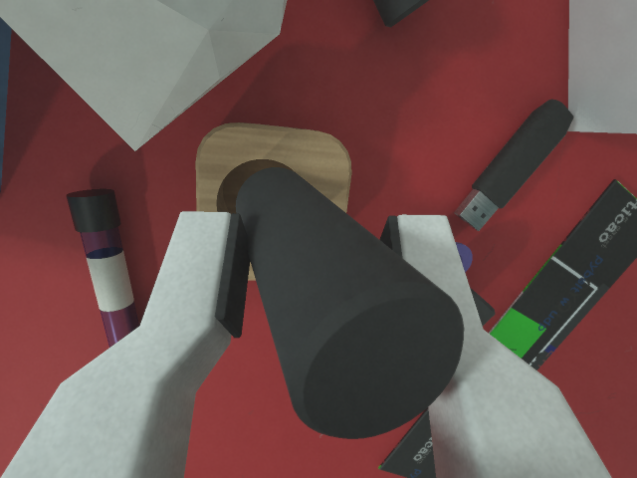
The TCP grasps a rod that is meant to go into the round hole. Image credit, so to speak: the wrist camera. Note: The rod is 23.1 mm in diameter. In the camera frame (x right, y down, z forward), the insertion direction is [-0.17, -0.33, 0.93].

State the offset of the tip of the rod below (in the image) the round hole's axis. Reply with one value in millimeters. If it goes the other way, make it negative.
-0.6
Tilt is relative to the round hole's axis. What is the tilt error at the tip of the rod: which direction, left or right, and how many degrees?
Left, 8°
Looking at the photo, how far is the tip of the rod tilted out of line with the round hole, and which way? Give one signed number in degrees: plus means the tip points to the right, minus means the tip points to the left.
-8°
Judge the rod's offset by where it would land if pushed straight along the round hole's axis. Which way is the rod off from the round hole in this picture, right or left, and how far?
Right, 3.2 mm
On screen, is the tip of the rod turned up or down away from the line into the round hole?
up
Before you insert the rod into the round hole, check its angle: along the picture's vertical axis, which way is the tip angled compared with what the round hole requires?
Up
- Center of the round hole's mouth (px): (264, 205)
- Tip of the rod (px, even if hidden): (274, 205)
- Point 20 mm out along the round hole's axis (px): (265, 225)
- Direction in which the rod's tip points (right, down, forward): [-0.31, -0.37, 0.87]
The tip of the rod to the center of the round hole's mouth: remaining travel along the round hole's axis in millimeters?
Hard to tell when looking along the axis: probably 0 to 7 mm. A look from the side would settle it.
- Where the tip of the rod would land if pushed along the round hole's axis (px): (274, 203)
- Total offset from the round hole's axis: 3.2 mm
